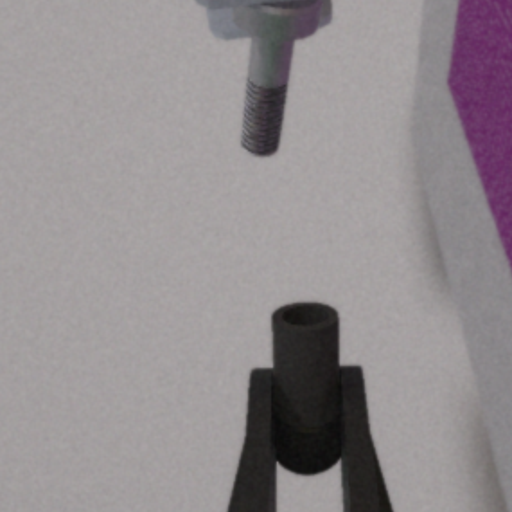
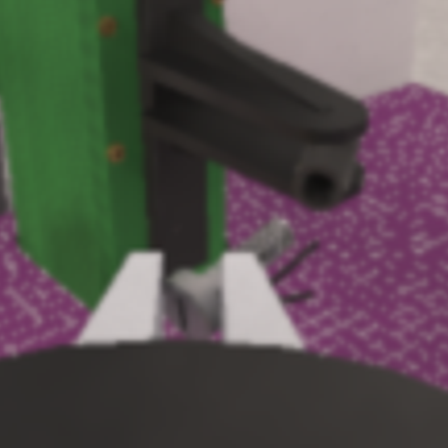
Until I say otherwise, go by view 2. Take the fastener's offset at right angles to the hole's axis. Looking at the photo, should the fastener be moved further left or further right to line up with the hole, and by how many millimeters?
Further right, 2.9 mm
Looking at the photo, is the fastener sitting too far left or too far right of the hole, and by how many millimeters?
Too far left, 2.9 mm
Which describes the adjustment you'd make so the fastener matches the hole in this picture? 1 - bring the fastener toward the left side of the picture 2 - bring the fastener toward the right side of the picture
2
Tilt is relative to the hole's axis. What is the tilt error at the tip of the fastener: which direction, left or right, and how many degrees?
Right, 22°
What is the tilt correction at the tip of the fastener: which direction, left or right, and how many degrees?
Left, 22°
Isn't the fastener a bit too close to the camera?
Yes
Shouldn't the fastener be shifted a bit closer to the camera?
No
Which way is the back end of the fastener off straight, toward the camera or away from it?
Away from the camera, by 18°.
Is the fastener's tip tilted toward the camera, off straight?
Yes.
